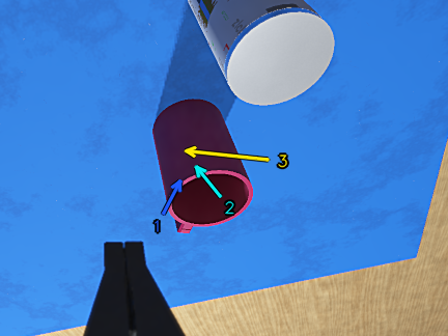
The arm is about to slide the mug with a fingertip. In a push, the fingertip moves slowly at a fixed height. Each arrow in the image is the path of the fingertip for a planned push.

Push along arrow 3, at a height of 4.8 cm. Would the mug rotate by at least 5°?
Yes
